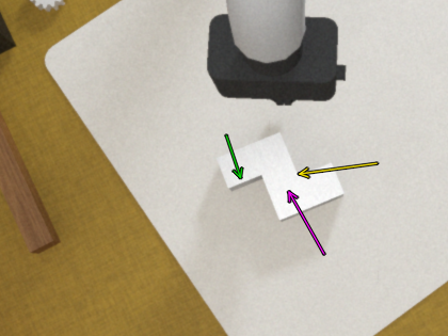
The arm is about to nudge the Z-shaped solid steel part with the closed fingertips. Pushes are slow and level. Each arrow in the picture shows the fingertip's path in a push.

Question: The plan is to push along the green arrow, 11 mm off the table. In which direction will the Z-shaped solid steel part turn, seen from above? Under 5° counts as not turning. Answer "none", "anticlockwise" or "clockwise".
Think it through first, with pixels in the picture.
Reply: The push goes from (226, 135) to (240, 177).
In the picture, it goes mostly down.
The center of mass is at (280, 177).
The push's line passes left of the center of mass.
Pushing down, left of the center of mass, turns it counterclockwise.
Answer: anticlockwise
